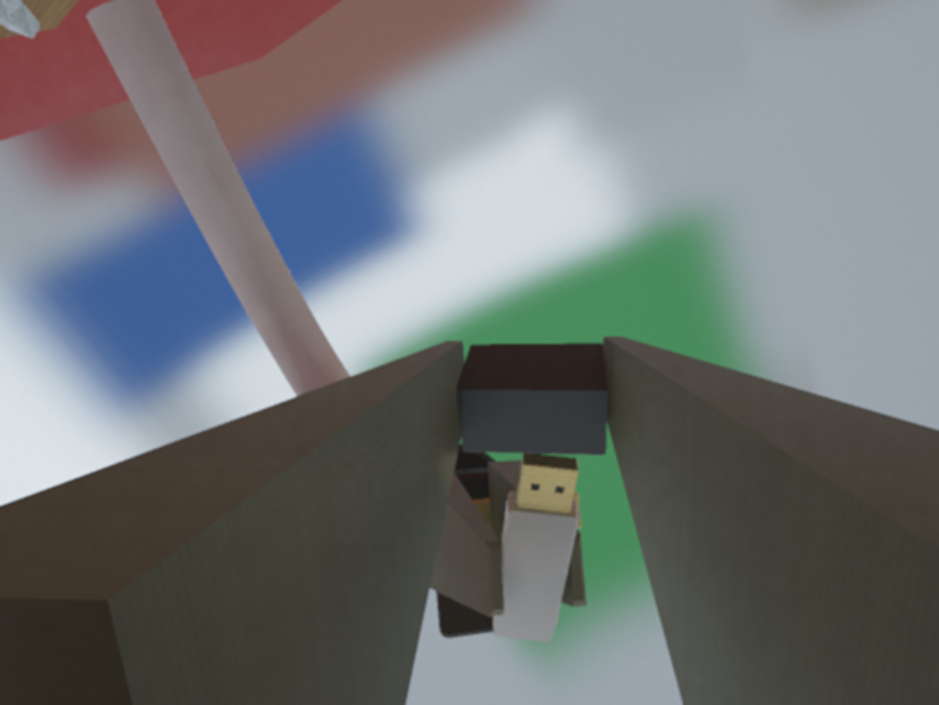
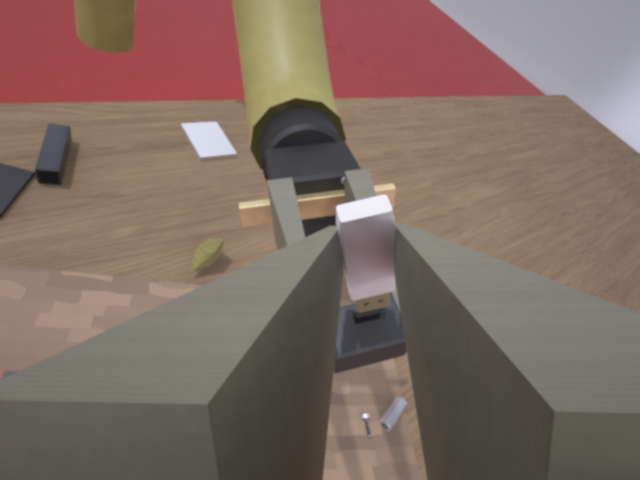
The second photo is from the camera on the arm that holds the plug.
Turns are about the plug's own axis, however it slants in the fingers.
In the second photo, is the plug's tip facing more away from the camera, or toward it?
away
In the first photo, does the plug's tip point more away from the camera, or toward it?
toward
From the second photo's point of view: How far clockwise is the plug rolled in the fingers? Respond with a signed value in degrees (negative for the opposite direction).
-13
